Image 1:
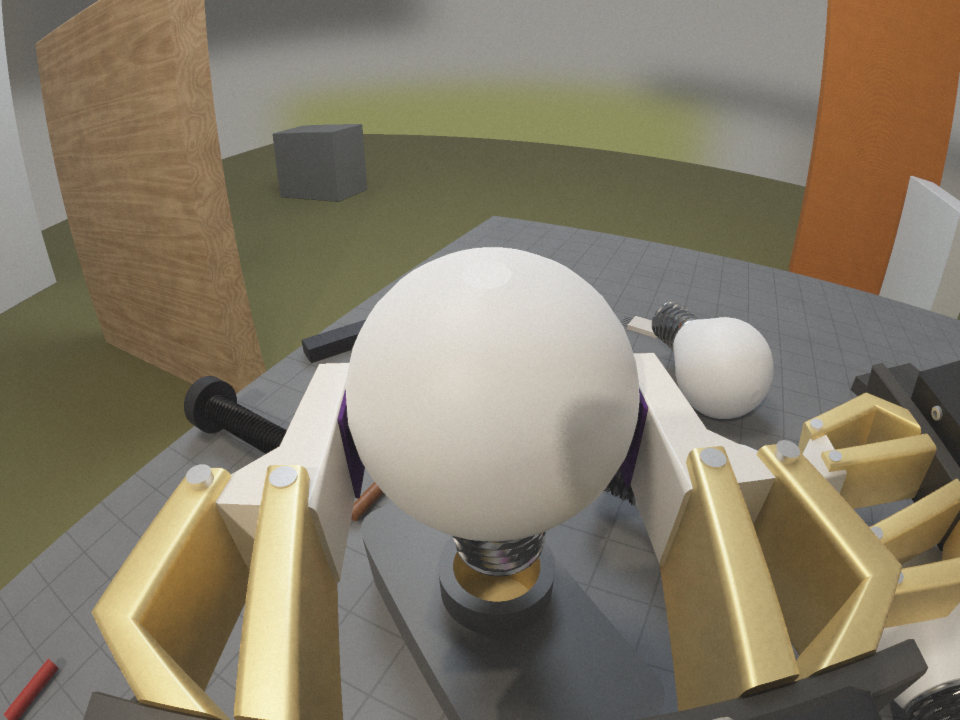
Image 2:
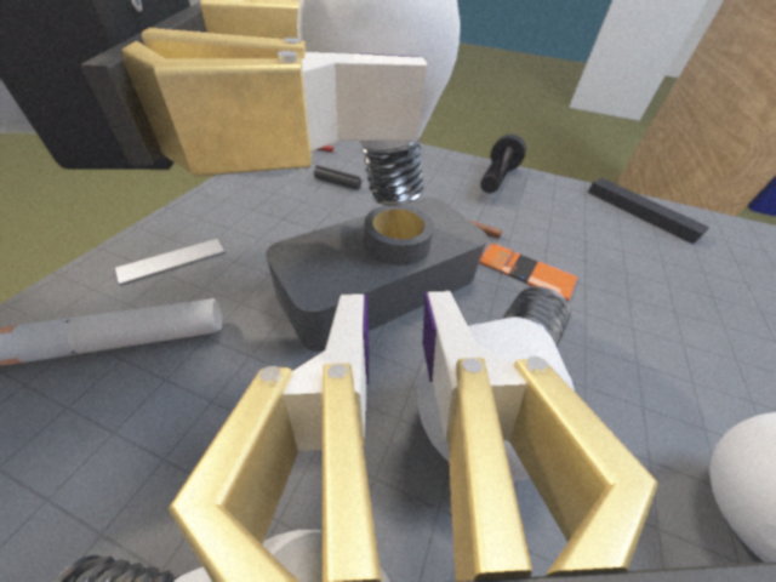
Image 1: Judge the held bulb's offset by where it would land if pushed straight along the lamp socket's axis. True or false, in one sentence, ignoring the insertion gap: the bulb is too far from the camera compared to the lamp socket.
False, it is not too far from the camera.
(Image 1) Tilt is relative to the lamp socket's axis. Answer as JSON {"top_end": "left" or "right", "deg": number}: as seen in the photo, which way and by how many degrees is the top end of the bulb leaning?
{"top_end": "left", "deg": 2}
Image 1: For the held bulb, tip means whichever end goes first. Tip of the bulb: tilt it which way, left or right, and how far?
2° to the left
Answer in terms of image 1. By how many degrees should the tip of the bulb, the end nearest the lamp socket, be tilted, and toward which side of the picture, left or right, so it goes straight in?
2° to the left
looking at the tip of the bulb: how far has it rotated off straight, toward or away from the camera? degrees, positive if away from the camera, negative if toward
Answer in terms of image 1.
+11°
